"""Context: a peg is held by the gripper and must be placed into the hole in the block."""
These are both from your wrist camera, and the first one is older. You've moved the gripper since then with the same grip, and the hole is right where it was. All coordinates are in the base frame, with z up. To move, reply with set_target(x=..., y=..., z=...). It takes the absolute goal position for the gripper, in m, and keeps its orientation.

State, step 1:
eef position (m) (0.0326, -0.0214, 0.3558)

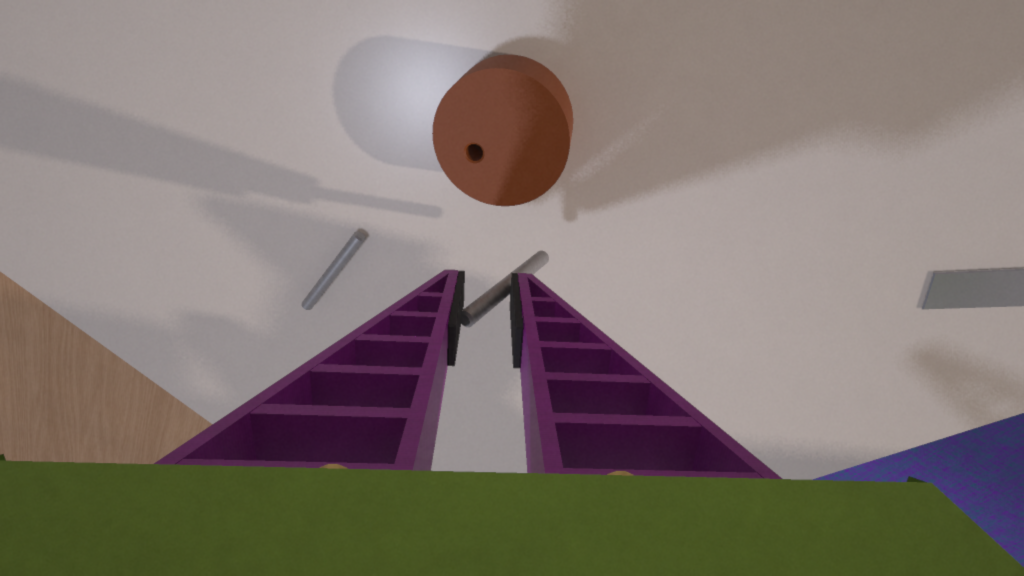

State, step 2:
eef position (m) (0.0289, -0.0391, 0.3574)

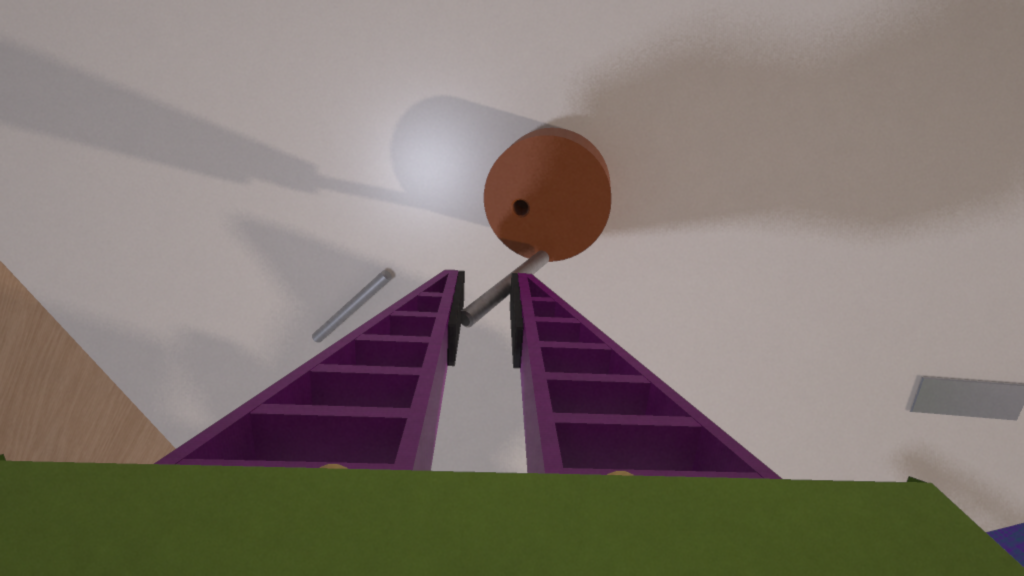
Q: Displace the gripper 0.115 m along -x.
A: set_target(x=-0.0861, y=-0.0391, z=0.3574)

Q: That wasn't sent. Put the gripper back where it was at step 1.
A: set_target(x=0.0326, y=-0.0214, z=0.3558)
